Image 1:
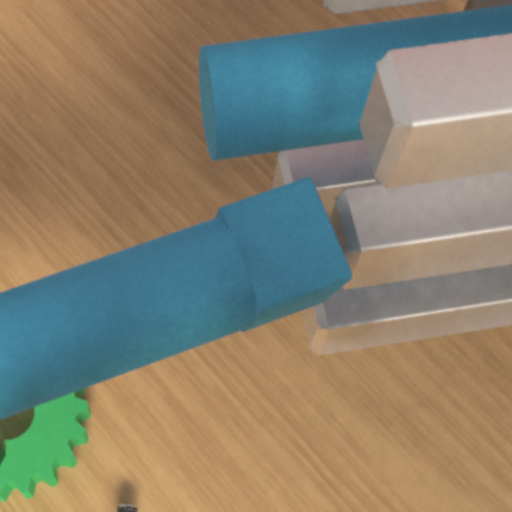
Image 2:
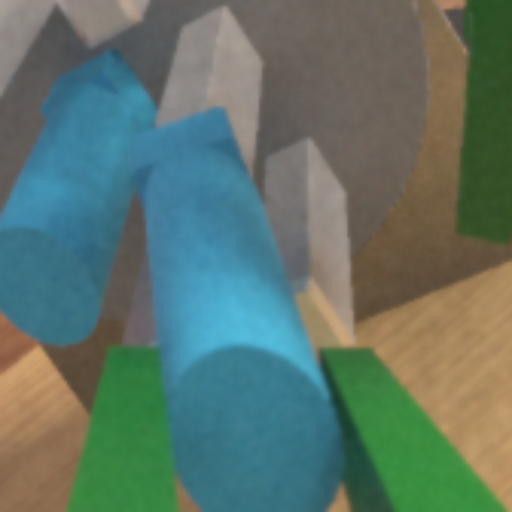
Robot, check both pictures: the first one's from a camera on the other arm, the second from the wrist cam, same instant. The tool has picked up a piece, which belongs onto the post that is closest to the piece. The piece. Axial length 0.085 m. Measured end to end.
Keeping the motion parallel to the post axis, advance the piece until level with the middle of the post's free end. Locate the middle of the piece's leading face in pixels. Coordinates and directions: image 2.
(198, 169)
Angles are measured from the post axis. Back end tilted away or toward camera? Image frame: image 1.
toward
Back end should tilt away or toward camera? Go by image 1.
away
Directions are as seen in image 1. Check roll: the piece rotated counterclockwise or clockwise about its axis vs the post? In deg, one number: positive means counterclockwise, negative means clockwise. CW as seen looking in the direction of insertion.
-12
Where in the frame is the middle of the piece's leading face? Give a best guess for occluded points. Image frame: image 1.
(316, 242)
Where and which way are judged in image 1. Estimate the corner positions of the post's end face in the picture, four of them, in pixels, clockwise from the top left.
(334, 195), (349, 249), (335, 285), (322, 234)
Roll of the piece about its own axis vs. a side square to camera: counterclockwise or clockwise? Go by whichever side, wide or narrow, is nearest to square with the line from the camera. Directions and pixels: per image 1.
counterclockwise
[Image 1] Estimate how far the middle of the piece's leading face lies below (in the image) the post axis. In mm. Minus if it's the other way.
-0.4
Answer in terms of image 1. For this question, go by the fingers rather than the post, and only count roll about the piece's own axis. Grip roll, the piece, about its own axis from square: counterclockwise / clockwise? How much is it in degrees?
counterclockwise, 21°
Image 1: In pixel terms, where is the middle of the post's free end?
(335, 241)
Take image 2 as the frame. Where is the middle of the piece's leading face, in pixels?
(196, 178)
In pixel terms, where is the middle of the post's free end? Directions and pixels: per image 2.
(200, 167)
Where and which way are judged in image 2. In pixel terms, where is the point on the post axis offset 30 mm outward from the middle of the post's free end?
(184, 249)
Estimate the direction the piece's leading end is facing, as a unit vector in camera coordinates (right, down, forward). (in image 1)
[0.93, -0.32, 0.16]
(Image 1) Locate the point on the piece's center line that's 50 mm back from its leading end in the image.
(67, 332)
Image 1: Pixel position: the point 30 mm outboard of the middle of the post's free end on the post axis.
(179, 265)
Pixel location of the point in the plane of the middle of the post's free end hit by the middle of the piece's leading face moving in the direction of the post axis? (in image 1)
(334, 240)
